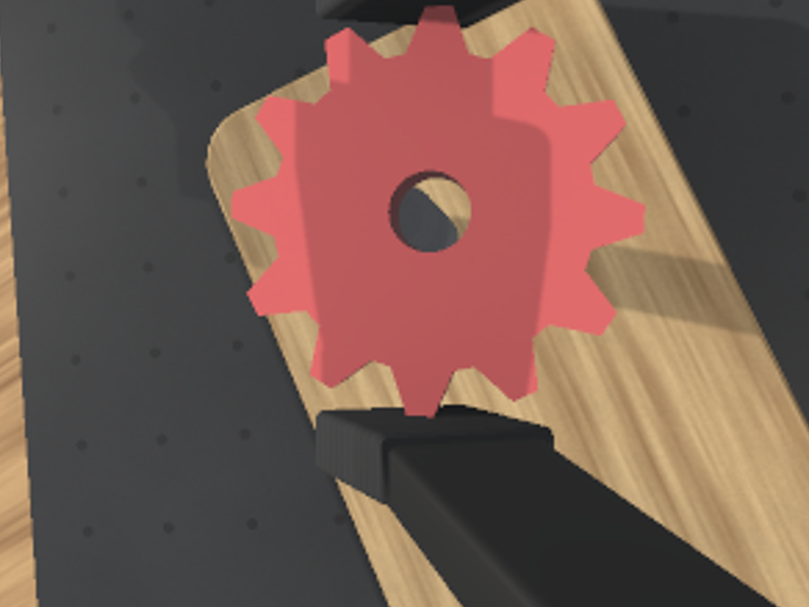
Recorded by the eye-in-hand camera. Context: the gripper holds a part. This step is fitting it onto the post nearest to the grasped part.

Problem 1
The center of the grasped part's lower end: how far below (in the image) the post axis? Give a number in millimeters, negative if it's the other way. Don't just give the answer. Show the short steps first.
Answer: Leading end at (436, 216), post at (400, 218)
Gap along the axis ≈ 4.5 mm
Pushed straight on, it lands at (439, 219)
Its miss has a component of 1.7 px toward the bottom of the picture
Scale that way ≈ 6.54 px/mm
Offset = 1.7 / 6.54 = 0.3 mm
So: +0.3

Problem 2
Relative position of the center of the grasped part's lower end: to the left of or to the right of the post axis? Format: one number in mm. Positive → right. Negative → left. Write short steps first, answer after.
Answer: Leading end at (436, 216), post at (400, 218)
Gap along the axis ≈ 4.5 mm
Pushed straight on, it lands at (439, 219)
Its miss has a component of 38.9 px right
Scale that way ≈ 6.57 px/mm
Offset = 38.9 / 6.57 = 5.9 mm
So: +5.9
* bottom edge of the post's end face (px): (400, 241)
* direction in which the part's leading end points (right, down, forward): [0.22, 0.00, 0.98]
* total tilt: 3°
